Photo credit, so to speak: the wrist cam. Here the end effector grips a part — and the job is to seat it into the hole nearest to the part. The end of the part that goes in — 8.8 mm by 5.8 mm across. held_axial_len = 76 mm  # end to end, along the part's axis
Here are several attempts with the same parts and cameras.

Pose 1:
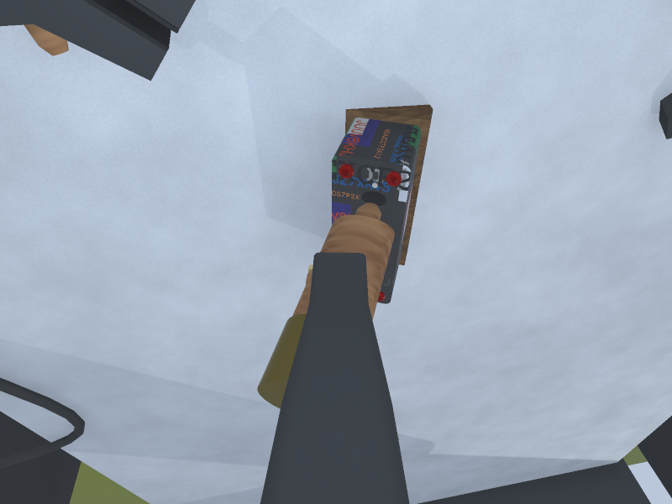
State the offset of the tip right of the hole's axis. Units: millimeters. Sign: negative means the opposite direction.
0.0
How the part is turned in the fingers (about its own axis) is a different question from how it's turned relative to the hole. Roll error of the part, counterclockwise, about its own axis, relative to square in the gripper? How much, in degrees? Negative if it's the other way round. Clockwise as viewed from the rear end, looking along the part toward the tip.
0
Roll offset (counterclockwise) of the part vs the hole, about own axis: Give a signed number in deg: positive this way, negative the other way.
0
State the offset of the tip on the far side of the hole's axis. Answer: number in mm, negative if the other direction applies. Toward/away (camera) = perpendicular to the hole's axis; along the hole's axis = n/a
0.0
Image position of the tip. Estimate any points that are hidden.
[371, 206]
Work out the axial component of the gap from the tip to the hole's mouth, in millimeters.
4.8 mm

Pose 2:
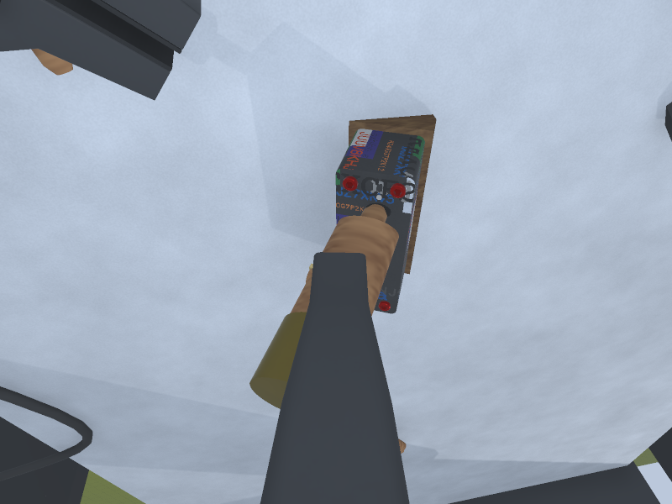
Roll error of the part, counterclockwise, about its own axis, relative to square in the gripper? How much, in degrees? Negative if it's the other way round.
0
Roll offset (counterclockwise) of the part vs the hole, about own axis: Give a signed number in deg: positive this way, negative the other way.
-1
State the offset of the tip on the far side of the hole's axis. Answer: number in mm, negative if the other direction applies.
-2.7
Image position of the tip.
[377, 208]
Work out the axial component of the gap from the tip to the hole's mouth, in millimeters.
2.2 mm
